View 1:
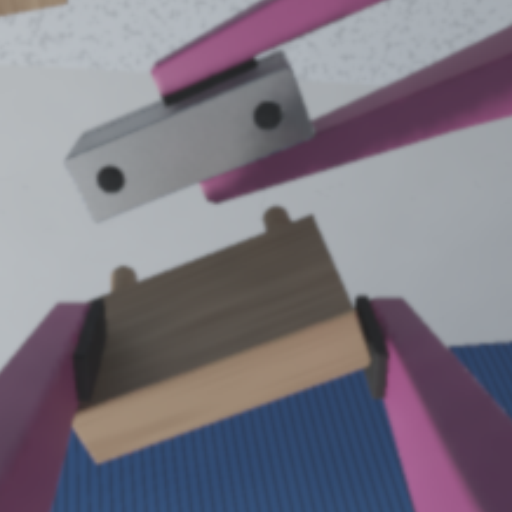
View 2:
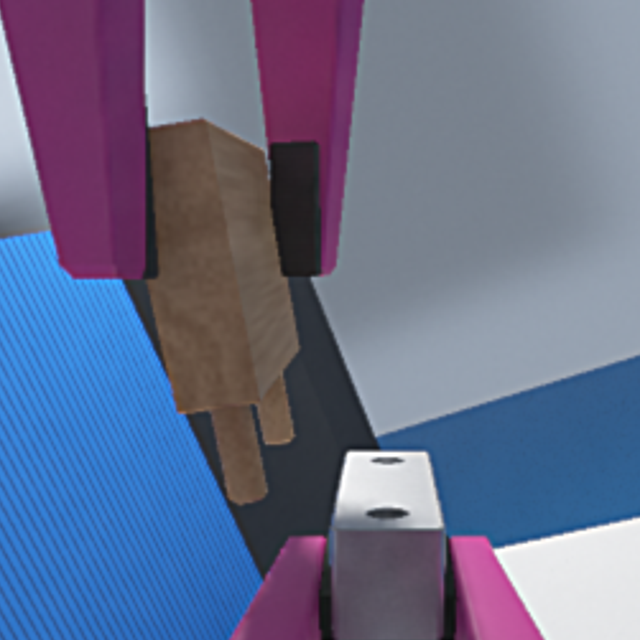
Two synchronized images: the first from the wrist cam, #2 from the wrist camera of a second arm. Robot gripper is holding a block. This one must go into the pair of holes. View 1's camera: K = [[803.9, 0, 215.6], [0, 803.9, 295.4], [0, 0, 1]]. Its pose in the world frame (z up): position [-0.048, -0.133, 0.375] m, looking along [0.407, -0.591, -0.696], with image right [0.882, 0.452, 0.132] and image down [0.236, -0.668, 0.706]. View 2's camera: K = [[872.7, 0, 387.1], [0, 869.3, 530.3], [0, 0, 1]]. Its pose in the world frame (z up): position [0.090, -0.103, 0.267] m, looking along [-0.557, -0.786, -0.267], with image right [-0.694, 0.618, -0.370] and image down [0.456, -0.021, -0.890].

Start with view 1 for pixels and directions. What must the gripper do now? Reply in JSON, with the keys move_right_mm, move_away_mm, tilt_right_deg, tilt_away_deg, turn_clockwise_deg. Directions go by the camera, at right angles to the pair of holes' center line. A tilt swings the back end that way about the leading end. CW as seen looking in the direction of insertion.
{"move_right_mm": -4.5, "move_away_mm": -20.9, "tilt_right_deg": -6, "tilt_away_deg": -6, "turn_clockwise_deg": -1}

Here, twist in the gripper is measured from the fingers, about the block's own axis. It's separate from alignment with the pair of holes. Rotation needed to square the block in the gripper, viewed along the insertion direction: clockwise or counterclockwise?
Clockwise

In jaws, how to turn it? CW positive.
+20°

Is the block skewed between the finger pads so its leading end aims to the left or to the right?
Left
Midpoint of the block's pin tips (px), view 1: (198, 246)
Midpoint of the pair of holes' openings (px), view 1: (188, 148)
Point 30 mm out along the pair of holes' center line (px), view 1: (181, 193)
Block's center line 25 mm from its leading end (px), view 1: (207, 307)
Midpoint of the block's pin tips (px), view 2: (266, 466)
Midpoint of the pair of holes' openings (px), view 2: (387, 483)
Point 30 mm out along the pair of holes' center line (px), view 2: (387, 291)
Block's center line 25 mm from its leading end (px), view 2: (236, 316)
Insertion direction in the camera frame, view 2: [0.00, 0.96, 0.29]
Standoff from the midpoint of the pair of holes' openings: 1.4 mm
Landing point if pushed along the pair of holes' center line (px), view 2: (266, 474)
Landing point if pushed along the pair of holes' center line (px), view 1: (198, 243)

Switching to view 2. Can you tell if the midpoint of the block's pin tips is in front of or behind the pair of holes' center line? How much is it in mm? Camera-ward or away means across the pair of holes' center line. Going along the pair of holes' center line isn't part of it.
7.7 mm behind

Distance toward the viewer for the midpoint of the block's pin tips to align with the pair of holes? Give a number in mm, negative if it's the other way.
7.7
